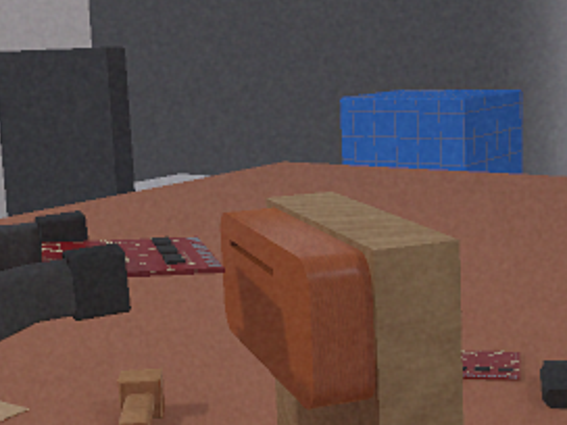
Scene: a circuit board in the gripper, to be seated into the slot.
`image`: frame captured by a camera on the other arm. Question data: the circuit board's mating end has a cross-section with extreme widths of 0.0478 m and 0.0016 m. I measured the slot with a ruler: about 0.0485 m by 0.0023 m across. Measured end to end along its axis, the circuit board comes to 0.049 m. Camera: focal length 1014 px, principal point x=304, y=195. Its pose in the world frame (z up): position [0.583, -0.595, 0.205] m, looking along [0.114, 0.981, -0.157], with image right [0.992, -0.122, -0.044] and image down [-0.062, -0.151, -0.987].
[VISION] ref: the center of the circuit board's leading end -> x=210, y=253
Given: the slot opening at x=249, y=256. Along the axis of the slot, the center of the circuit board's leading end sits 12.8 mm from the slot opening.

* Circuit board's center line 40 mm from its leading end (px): x=74, y=259
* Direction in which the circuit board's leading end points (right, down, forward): [0.97, -0.03, 0.25]
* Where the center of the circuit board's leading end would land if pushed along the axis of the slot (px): x=251, y=248
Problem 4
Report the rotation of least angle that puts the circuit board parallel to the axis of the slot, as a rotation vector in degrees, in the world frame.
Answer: [1, -3, 4]
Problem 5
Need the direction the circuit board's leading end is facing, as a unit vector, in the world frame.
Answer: [0.99, 0.14, -0.06]
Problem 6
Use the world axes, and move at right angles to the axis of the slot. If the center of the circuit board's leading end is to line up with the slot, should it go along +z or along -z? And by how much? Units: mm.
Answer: -z, 2.8 mm
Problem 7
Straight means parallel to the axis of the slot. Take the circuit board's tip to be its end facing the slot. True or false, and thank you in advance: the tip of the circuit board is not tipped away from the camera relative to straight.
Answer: True
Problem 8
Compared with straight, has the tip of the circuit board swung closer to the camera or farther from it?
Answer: closer
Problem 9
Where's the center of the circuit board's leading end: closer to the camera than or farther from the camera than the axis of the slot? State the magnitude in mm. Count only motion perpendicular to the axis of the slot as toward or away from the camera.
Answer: Unclear from this view: somewhere between 7.0 mm closer and 4.0 mm farther. I'd look again from closer, or from another side.
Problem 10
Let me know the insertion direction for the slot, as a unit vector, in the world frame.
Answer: [0.98, 0.20, 0.00]
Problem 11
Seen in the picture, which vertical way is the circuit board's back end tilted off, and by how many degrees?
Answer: Up, 4°
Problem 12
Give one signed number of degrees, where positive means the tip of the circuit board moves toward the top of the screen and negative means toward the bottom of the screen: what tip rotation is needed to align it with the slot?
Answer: 4
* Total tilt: 5 degrees
